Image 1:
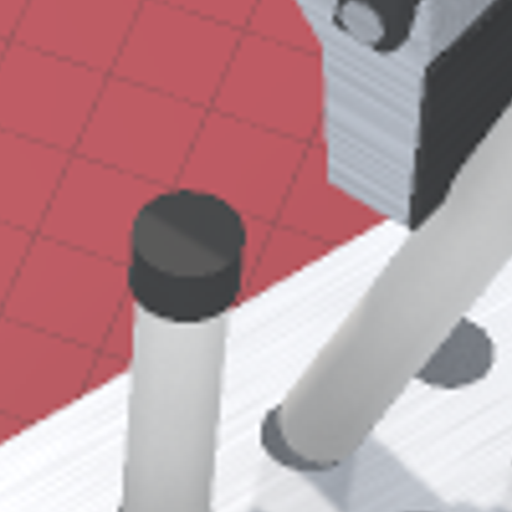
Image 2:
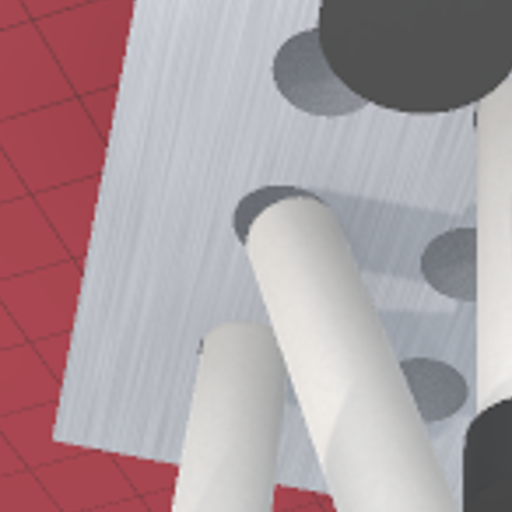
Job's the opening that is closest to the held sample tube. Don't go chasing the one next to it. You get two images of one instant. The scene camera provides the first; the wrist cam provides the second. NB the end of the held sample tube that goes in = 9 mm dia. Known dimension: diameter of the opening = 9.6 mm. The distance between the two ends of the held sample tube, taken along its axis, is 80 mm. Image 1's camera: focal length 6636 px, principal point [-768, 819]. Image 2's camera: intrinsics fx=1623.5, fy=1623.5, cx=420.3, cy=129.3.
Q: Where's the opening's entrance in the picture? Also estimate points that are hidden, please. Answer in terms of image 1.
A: [307, 434]

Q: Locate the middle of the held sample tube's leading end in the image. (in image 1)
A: [317, 426]

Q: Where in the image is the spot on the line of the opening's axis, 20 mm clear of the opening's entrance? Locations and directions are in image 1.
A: [321, 309]

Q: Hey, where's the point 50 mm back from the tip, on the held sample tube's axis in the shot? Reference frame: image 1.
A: [489, 208]

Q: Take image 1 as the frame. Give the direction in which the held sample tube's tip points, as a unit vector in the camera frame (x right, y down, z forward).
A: [-0.18, 0.36, 0.92]

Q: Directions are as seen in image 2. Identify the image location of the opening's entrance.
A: [283, 224]

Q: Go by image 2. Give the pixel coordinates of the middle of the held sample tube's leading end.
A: [290, 230]

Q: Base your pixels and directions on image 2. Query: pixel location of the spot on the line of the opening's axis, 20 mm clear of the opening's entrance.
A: [261, 381]

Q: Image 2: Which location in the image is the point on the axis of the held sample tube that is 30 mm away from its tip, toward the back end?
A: [384, 475]

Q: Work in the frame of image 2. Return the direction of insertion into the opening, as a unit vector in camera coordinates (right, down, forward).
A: [0.03, -0.62, 0.79]

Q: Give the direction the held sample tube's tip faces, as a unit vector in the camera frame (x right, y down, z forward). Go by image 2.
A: [-0.31, -0.60, 0.74]

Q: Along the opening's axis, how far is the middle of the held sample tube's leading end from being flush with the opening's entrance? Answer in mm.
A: 1.5 mm

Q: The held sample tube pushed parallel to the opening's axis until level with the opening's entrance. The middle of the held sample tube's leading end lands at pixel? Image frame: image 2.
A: [292, 220]

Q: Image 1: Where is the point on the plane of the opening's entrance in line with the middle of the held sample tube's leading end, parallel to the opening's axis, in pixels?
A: [316, 435]

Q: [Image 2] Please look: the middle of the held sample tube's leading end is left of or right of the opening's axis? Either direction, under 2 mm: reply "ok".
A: ok

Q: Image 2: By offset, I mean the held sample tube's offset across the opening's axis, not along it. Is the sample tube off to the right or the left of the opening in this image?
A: The right

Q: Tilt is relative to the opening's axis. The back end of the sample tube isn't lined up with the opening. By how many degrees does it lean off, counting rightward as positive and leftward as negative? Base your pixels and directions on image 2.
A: +19°

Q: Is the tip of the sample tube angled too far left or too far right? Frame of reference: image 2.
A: Too far left
